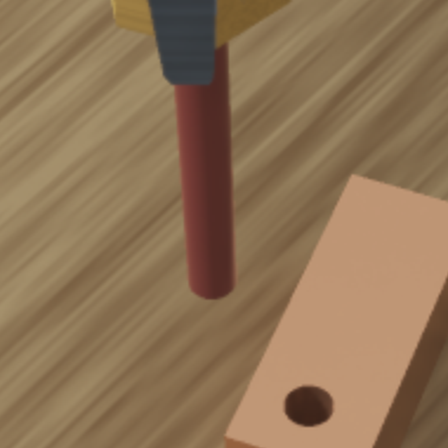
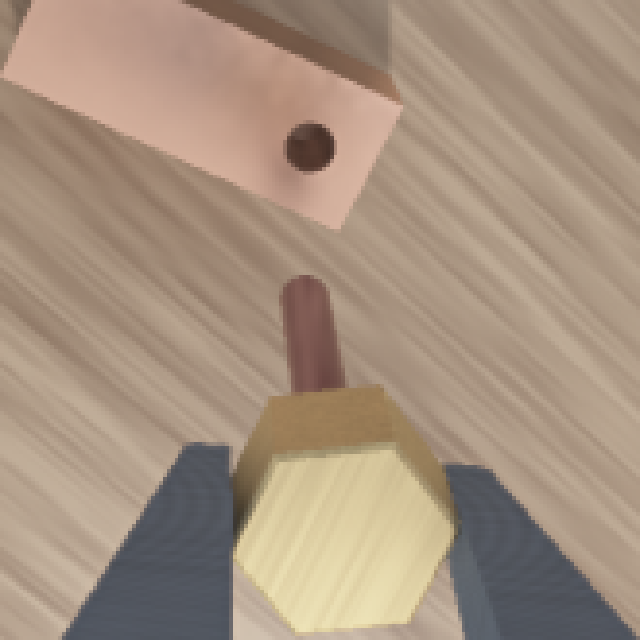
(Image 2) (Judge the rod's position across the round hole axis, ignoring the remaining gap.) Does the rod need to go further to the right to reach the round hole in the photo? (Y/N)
Y
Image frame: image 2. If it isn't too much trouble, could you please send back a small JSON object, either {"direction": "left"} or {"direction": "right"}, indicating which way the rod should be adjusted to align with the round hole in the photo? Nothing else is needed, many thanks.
{"direction": "right"}
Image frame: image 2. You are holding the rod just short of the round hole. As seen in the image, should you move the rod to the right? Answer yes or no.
Yes
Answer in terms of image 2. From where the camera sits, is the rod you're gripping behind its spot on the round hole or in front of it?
Behind
